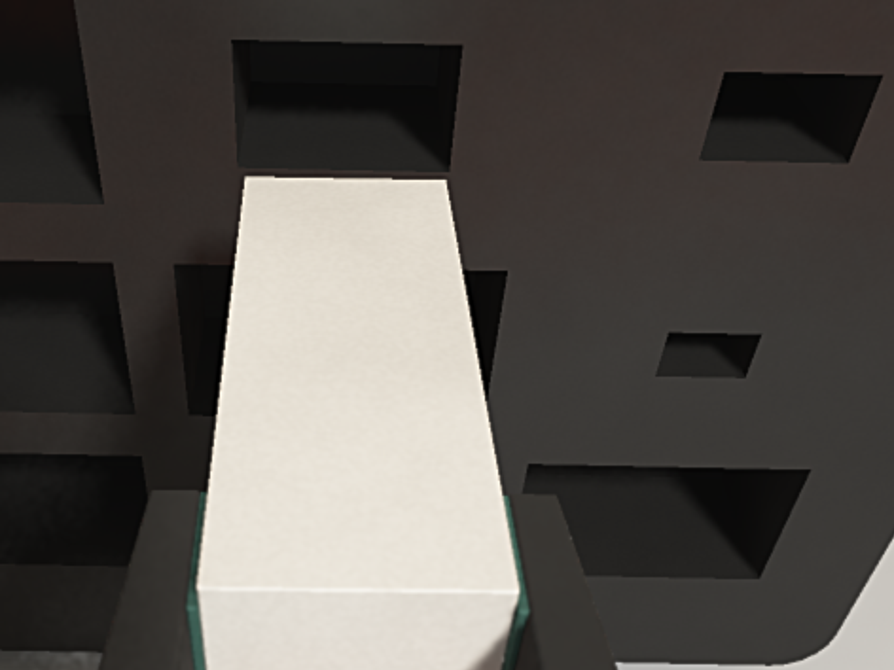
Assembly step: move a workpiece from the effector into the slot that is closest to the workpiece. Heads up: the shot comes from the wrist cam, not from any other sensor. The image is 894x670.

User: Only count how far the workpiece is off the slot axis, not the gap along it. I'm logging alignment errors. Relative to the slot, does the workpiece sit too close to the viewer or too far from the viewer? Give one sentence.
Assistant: It sits too far from the viewer.
